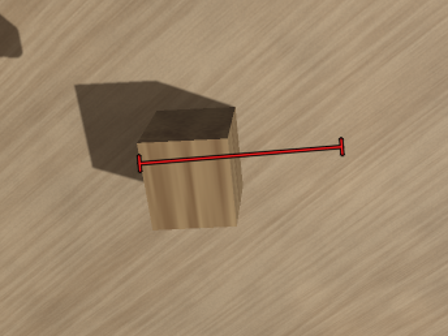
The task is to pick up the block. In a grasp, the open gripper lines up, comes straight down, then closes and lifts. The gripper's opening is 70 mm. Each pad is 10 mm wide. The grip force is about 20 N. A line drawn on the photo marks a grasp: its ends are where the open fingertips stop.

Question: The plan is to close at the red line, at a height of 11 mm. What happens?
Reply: It's held firmly, and lifts cleanly.
